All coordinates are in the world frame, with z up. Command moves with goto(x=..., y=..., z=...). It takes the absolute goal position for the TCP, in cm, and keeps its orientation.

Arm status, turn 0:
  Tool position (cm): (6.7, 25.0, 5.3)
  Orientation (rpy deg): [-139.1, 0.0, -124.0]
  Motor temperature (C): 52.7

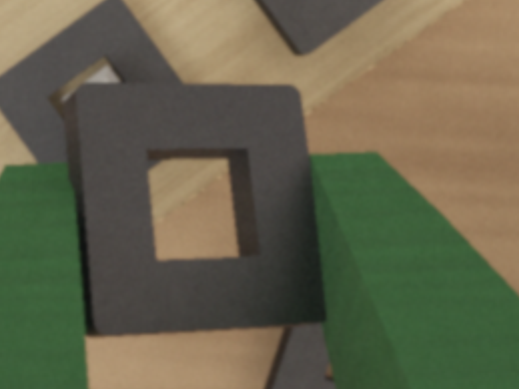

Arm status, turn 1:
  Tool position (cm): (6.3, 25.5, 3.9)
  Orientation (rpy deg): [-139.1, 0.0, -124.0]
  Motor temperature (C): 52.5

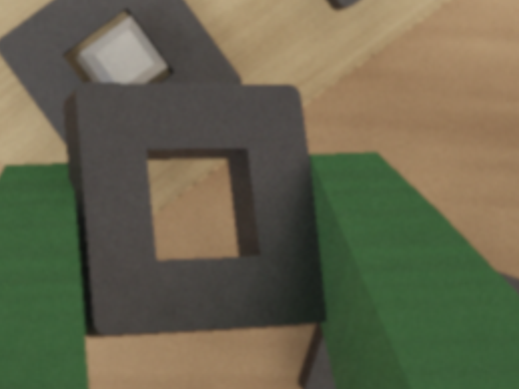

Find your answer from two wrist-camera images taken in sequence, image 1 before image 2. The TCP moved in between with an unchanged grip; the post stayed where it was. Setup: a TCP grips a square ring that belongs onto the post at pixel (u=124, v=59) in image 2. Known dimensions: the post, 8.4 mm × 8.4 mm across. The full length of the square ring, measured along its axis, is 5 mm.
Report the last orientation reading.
[-139.1, 0.0, -124.0]
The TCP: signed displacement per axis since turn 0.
(-0.4, 0.5, -1.4)
